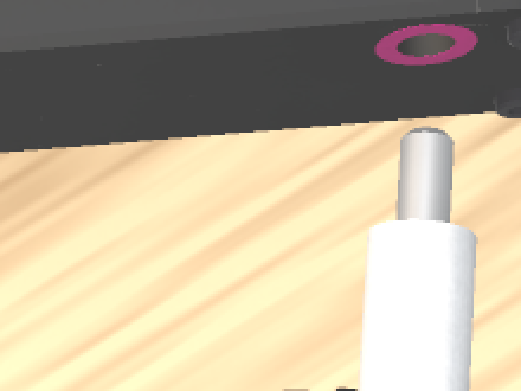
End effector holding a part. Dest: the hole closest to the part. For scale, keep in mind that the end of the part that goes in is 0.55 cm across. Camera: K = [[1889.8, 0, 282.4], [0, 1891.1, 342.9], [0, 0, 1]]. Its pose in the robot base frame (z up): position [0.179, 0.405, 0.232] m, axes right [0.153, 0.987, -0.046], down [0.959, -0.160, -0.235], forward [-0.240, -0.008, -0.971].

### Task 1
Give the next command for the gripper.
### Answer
Tilt the part's tail end 8 degrees right, pivoting on its tip. Shift the part 0.7 mm right and 3.6 mm toward the camera. Then slide it straight in.
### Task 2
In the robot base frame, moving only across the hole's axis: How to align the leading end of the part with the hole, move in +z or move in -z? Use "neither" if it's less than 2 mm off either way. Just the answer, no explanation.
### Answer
+z
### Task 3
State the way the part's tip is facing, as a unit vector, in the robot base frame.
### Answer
[-0.97, 0.22, 0.01]
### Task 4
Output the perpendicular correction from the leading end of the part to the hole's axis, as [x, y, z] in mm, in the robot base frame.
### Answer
[0.0, 0.4, 3.6]
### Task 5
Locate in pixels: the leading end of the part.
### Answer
[427, 133]
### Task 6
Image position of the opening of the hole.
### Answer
[426, 44]
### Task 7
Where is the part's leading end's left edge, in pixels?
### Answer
[409, 132]
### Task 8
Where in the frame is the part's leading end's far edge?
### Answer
[428, 139]
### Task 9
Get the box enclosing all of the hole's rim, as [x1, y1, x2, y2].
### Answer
[396, 33, 455, 56]
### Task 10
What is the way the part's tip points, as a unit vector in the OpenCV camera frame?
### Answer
[0.07, -0.97, 0.22]
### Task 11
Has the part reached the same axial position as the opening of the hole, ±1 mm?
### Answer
No
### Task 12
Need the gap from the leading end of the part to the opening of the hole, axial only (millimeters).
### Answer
8.3 mm
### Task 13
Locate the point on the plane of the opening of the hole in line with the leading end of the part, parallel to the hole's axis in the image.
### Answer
[420, 58]
